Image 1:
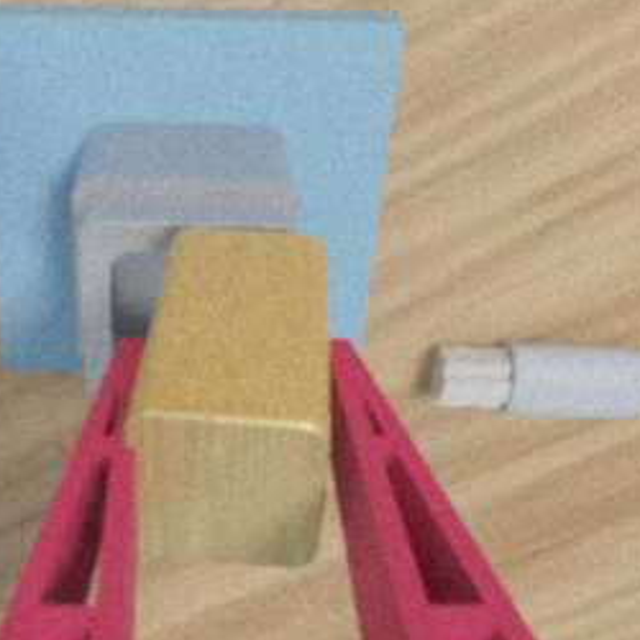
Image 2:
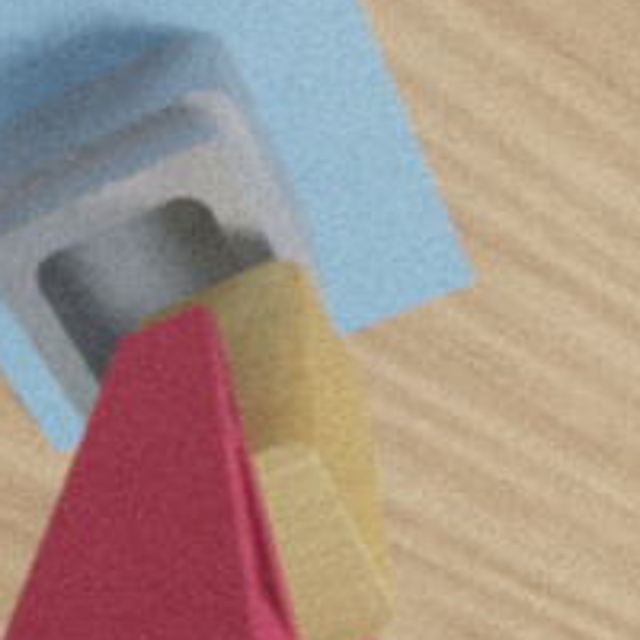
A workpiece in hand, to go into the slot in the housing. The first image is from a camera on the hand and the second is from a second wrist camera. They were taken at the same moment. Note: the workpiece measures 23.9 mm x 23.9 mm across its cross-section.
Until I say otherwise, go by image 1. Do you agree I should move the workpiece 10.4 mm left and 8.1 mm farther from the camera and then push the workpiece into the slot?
Not yet. Tilt the workpiece's back end 7.1° right, pivoting on its tip. Then make that move, and guide it straight in.

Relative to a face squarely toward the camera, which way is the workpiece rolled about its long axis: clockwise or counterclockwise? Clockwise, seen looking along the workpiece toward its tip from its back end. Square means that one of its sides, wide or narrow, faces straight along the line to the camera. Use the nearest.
Counterclockwise
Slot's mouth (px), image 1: (184, 316)
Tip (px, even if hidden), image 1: (247, 294)
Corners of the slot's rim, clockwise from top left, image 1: (109, 250), (263, 253), (254, 378), (111, 375)
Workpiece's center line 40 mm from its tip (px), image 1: (226, 470)
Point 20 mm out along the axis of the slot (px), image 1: (185, 387)
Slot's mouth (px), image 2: (154, 303)
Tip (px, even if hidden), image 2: (250, 363)
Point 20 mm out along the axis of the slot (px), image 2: (153, 388)
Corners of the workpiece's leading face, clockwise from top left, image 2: (130, 324), (294, 253), (369, 402), (210, 465)
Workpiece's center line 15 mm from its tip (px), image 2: (247, 422)
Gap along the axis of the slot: 7.4 mm
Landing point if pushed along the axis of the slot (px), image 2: (247, 334)
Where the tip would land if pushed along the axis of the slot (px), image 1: (244, 271)
